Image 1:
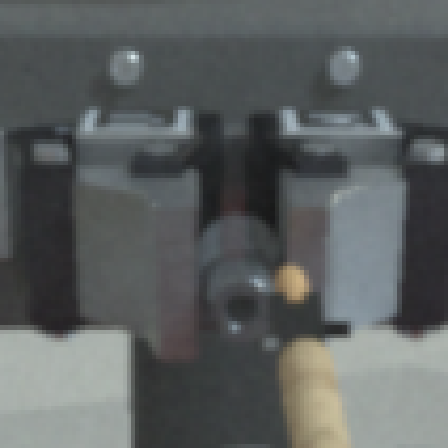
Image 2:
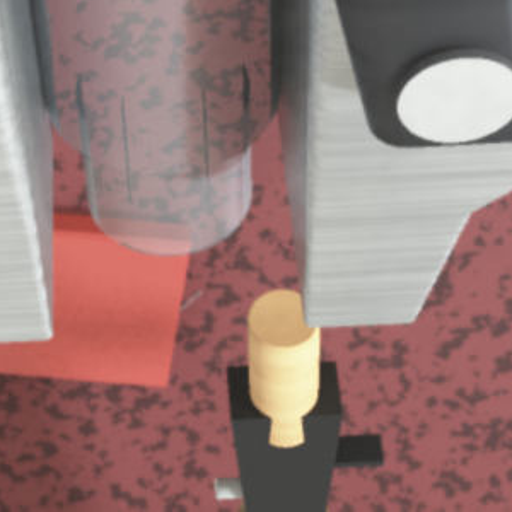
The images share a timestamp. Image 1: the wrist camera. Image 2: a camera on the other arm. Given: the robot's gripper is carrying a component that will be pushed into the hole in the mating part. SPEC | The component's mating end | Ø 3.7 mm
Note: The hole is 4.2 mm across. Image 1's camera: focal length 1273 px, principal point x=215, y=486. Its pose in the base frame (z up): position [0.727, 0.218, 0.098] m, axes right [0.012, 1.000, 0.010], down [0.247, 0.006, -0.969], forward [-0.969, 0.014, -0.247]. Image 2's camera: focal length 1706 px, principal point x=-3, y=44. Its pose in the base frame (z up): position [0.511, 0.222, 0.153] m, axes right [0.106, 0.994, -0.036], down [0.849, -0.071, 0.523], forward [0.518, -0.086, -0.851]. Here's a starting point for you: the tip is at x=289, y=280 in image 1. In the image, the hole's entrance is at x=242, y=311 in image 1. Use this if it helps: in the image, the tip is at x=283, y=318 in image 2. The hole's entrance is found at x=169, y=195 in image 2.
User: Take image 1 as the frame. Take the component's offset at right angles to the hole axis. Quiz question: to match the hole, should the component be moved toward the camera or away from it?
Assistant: Away from it

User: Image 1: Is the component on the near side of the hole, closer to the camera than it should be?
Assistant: Yes

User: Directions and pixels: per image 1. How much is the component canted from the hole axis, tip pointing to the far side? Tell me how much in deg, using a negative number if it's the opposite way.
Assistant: -4

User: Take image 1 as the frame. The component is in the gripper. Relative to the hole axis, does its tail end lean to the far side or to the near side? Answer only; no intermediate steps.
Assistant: Far side

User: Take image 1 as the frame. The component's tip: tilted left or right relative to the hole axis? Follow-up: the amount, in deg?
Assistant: 0°

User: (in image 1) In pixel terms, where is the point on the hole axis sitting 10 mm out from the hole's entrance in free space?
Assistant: x=245, y=340

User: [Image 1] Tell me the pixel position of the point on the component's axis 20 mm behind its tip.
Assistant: x=302, y=350

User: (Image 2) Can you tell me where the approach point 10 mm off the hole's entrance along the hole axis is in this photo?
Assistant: x=176, y=308

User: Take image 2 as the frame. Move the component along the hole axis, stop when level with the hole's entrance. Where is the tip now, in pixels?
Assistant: x=283, y=271

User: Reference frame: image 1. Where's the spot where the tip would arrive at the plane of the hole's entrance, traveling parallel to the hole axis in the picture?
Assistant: x=287, y=270
